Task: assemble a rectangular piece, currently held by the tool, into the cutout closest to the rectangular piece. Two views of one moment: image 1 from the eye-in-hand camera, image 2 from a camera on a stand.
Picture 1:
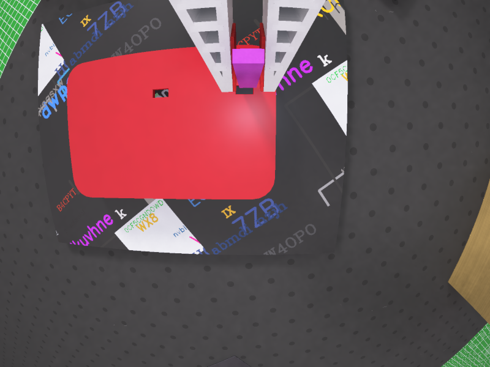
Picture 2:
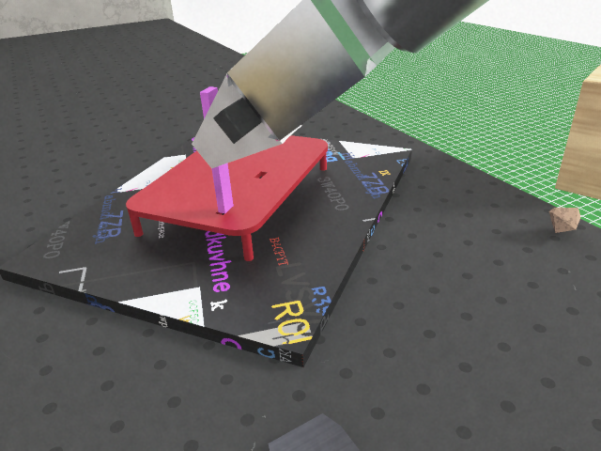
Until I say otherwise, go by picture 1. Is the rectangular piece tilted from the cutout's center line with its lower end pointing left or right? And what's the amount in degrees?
0°

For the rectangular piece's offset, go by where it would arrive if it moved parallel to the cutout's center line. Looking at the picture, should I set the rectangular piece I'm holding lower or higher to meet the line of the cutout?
lower

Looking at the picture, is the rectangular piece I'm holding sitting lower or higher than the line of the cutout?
higher

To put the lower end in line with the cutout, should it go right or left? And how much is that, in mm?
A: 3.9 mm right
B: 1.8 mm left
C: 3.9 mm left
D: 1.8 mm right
B
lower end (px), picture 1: (247, 83)
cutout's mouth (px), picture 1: (244, 89)
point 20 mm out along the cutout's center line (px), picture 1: (243, 85)
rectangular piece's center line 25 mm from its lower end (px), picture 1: (248, 76)
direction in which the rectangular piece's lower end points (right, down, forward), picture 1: [0.01, -0.25, 0.97]
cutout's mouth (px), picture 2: (223, 210)
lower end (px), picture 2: (225, 209)
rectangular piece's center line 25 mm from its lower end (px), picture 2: (219, 166)
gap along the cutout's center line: 2.2 mm
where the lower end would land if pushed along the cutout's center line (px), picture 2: (226, 212)
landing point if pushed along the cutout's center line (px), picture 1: (247, 84)

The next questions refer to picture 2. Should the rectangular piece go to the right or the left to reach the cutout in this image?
The left

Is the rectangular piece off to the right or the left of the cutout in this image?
The right
